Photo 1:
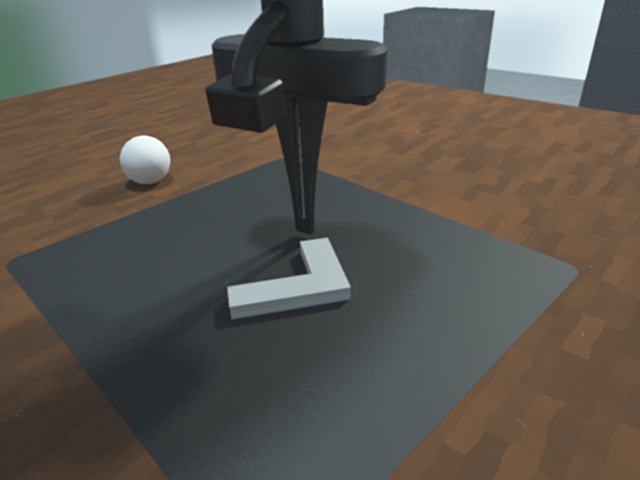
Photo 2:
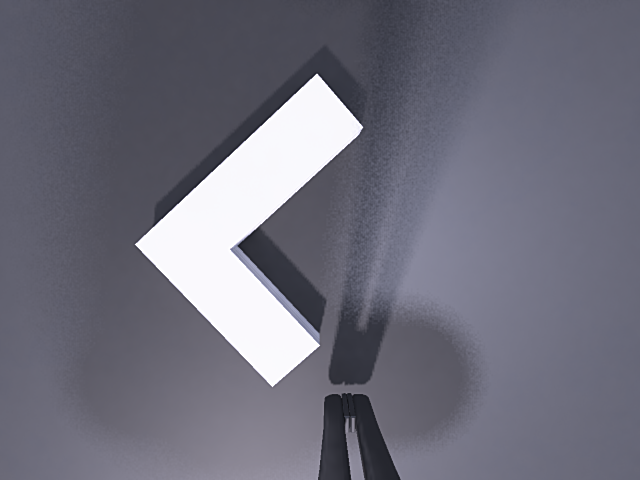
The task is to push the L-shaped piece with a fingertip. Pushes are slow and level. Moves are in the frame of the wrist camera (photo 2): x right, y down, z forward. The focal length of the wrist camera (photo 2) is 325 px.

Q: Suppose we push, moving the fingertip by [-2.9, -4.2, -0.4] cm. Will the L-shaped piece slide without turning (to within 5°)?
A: No.

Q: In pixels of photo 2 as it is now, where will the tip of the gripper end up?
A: [266, 289]

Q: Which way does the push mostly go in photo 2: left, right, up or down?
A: up
